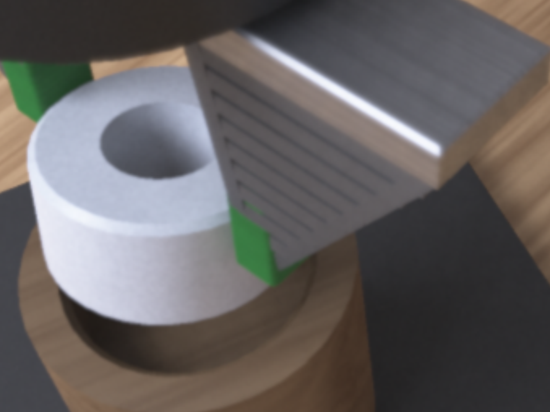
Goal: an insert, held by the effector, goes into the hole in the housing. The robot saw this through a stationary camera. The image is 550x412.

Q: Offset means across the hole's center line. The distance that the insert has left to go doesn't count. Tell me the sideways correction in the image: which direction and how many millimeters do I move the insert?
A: Right, 1 mm

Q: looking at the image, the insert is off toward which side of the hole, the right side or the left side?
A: the left side

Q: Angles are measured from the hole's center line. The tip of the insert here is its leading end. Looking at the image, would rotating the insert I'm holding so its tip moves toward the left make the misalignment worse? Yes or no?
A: Yes

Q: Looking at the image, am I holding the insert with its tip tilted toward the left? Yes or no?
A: Yes

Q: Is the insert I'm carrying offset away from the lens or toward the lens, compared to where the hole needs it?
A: It's offset away from the lens.

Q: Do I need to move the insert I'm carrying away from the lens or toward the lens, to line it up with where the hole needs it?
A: I need to move it toward the lens.

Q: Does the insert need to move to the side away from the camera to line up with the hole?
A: No

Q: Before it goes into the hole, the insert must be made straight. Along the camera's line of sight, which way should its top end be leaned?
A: Toward the camera

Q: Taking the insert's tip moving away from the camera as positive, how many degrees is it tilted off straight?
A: -10°
